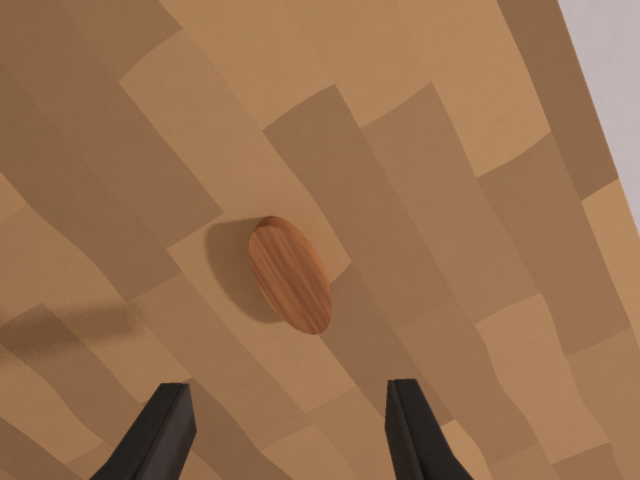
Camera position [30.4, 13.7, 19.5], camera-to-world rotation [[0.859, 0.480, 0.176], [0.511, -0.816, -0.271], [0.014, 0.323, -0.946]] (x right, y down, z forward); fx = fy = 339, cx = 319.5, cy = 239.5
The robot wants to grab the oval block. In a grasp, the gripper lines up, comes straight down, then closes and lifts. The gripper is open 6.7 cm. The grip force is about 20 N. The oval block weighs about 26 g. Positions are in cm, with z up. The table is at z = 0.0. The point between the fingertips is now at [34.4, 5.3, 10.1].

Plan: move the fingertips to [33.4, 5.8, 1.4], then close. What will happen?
It's held firmly, and lifts cleanly.
